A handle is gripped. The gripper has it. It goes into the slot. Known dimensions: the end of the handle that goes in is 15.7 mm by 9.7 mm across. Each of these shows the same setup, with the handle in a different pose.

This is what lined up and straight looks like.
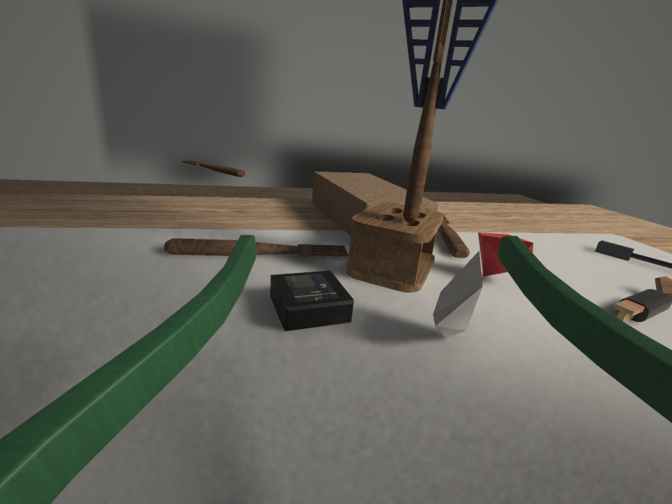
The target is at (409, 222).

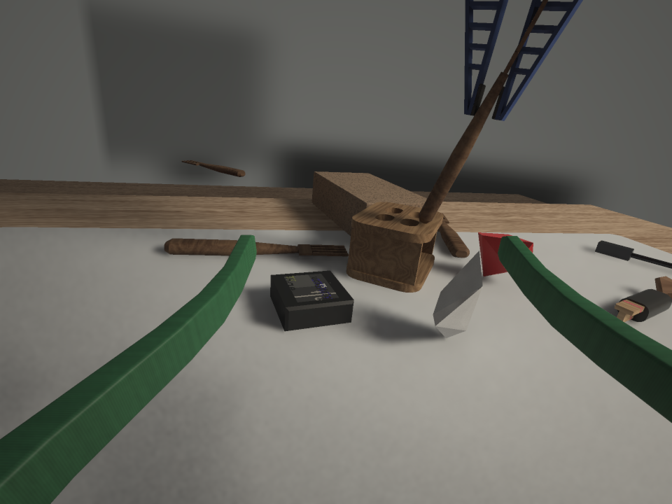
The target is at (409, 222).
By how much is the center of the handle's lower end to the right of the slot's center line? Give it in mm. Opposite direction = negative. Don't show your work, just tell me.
8.8
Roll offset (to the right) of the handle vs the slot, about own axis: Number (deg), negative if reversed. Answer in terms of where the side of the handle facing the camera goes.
4
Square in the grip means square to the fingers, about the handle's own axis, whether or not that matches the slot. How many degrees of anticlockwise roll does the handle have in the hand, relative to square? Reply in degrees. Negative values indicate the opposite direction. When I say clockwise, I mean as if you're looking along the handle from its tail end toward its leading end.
16
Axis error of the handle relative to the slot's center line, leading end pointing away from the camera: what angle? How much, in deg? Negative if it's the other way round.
9

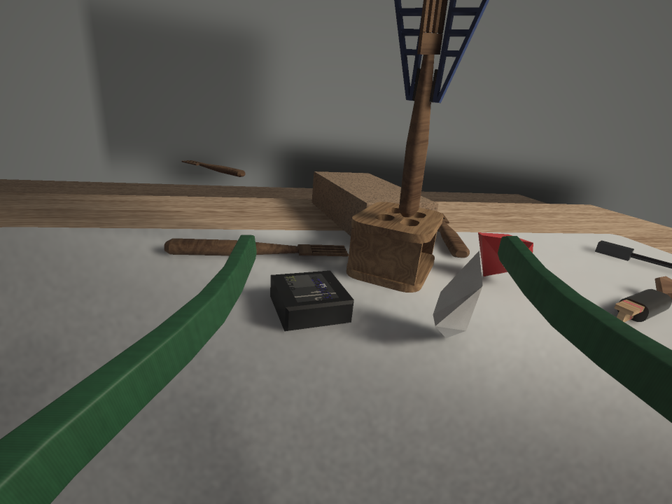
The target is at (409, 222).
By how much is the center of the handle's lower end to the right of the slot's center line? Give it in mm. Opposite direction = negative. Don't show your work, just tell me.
-2.0
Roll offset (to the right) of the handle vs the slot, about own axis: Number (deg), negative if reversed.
-24
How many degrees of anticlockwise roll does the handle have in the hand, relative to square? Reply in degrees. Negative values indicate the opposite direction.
-24
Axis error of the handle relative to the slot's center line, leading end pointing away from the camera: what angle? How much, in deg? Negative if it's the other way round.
9

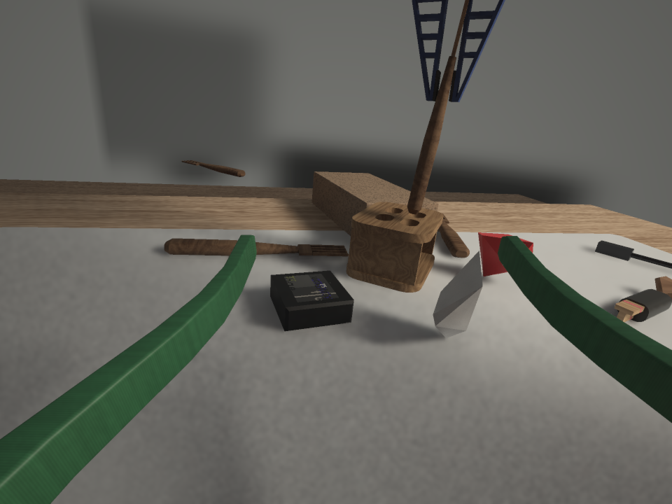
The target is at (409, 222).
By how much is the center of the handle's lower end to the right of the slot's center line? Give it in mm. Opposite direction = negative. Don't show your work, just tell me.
1.0
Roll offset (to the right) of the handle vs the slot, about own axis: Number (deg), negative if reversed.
8
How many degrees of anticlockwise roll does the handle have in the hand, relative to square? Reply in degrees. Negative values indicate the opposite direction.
8
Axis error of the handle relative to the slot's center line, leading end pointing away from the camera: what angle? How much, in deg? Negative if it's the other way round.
1

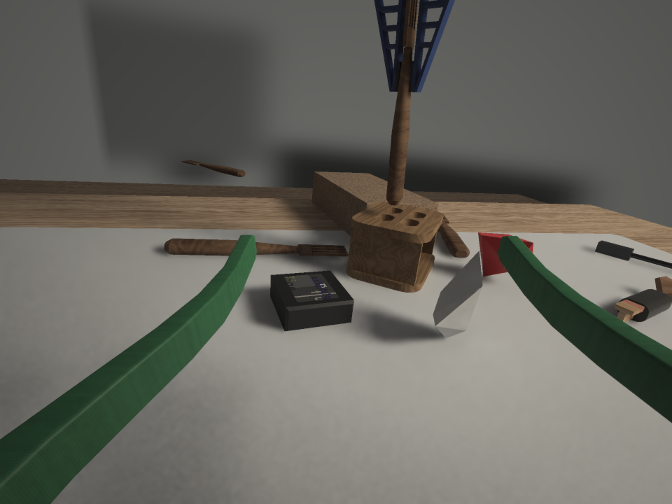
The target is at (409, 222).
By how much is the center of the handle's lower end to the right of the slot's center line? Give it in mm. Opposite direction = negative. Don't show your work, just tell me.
-12.8
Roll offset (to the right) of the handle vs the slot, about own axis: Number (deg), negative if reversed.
-1
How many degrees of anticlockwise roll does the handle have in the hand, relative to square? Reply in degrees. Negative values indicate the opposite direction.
10
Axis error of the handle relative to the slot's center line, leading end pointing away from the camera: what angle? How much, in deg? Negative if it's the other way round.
3

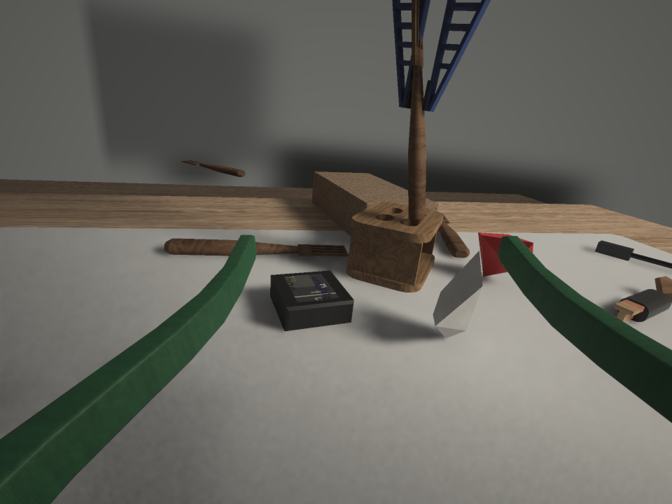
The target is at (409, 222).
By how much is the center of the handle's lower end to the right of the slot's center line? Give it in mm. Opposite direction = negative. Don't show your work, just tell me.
4.7
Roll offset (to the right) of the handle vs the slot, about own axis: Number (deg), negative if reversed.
-4
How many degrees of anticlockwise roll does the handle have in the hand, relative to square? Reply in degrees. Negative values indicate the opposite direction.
5
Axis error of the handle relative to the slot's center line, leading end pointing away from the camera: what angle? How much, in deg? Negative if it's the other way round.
-1

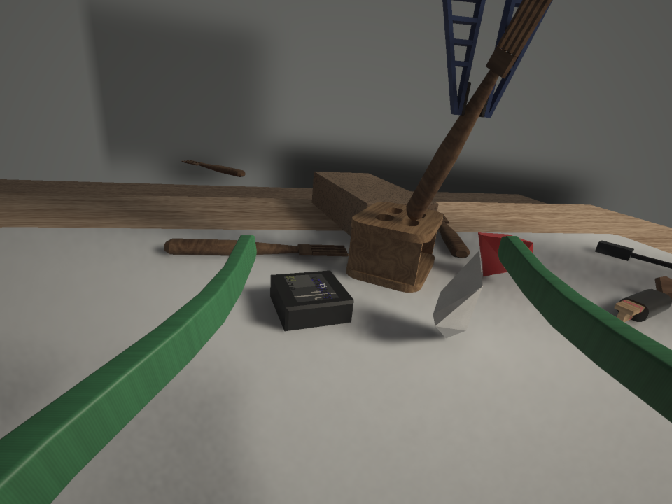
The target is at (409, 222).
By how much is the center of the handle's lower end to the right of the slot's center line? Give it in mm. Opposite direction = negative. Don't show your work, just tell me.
0.2
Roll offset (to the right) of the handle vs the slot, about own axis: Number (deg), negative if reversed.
36
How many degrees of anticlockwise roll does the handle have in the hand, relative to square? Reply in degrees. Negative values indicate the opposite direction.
9
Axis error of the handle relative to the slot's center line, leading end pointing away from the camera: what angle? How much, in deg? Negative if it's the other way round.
14
